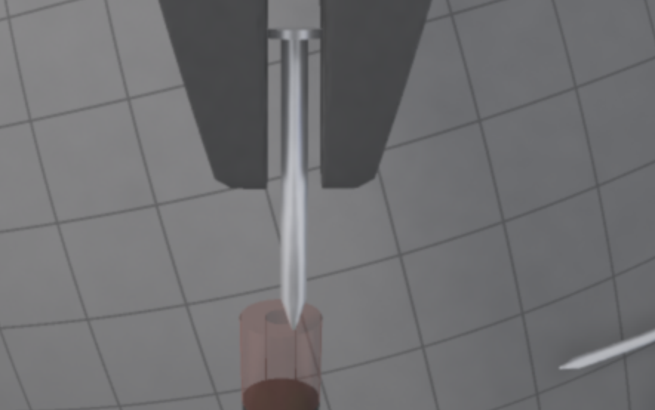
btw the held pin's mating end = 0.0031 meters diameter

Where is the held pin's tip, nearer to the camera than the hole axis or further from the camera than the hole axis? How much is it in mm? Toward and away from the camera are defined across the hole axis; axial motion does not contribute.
4.9 mm nearer

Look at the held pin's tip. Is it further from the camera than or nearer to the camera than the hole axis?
Nearer

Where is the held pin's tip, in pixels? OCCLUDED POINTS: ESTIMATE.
(293, 329)

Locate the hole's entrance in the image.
(280, 316)

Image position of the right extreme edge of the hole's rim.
(296, 316)

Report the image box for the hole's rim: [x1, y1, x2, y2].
[265, 309, 296, 324]

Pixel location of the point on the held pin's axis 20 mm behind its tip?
(294, 178)

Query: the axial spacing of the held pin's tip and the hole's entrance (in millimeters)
0.8

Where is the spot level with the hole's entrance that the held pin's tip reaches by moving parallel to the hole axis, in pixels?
(293, 335)

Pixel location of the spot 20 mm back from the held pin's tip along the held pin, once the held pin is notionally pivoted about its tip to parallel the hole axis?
(294, 178)

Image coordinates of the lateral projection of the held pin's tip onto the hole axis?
(280, 311)
